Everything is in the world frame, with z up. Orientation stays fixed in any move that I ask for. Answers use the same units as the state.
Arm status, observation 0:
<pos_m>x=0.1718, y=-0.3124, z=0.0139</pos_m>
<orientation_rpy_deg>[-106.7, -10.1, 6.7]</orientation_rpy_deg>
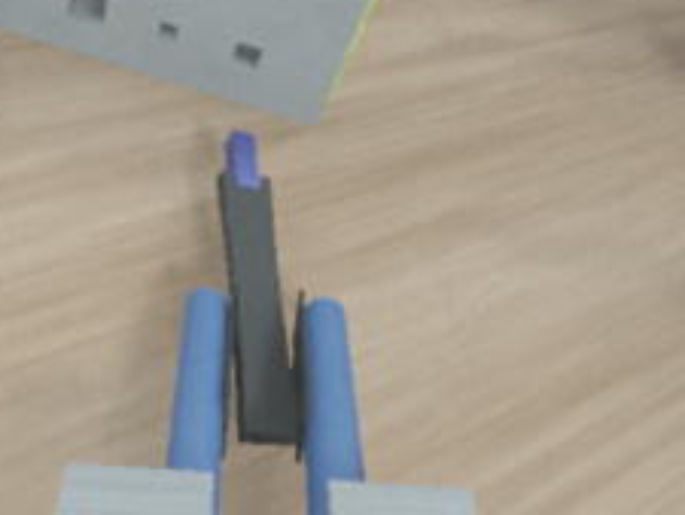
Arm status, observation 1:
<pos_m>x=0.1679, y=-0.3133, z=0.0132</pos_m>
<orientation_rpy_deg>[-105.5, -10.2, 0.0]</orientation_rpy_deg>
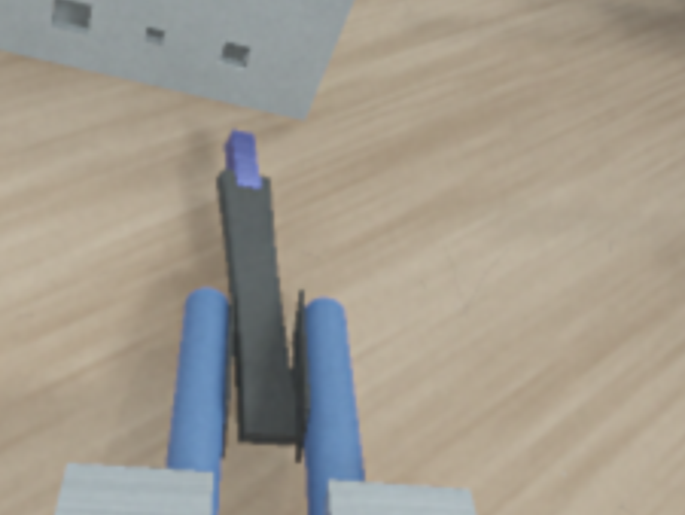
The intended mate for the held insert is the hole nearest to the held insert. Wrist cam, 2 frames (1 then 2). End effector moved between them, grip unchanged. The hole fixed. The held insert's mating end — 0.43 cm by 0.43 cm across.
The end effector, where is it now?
x=0.1679, y=-0.3133, z=0.0132

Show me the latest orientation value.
[-105.5, -10.2, 0.0]

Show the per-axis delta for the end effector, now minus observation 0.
x=-0.0039, y=-0.0009, z=-0.0007

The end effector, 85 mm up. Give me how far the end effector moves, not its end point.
x=0.0000, y=0.0000, z=0.0850
